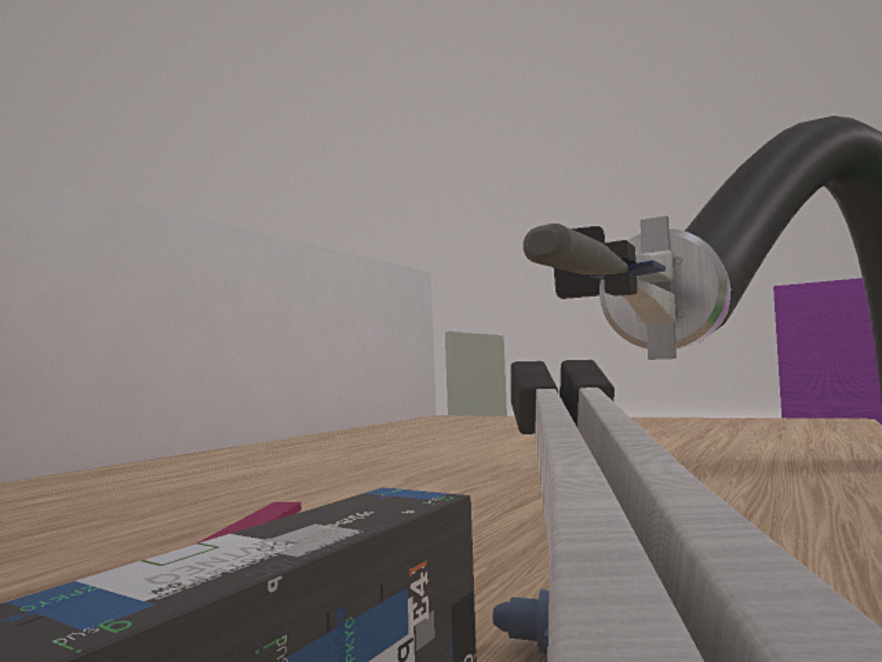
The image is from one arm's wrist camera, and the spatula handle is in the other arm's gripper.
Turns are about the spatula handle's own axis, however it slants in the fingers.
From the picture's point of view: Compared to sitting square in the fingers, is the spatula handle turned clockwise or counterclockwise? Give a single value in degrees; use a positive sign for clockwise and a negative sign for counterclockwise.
-4

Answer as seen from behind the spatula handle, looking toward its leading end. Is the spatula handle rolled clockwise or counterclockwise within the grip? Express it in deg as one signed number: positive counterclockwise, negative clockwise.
-4

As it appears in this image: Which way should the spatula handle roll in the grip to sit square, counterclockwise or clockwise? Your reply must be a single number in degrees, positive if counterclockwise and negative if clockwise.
-4
